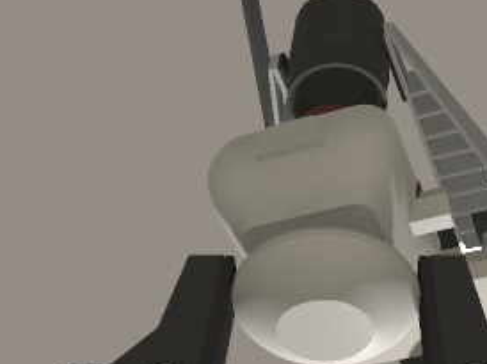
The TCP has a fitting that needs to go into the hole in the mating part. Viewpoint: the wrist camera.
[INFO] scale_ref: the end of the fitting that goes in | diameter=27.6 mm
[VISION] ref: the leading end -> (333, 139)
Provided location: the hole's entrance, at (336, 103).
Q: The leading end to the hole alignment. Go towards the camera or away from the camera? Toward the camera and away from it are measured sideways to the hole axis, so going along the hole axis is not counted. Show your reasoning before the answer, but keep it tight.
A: Leading end at (333, 139), hole at (336, 103)
Gap along the axis ≈ 23.6 mm
Pushed straight in, it lands at (335, 86)
Its miss has a component of 17.2 px towards the camera
Scale that way ≈ 2.31 px/mm
Offset = 17.2 / 2.31 = 7.4 mm
So: Away
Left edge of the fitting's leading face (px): (289, 137)
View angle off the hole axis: 42 degrees
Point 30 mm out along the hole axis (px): (333, 174)
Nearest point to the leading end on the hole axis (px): (334, 157)
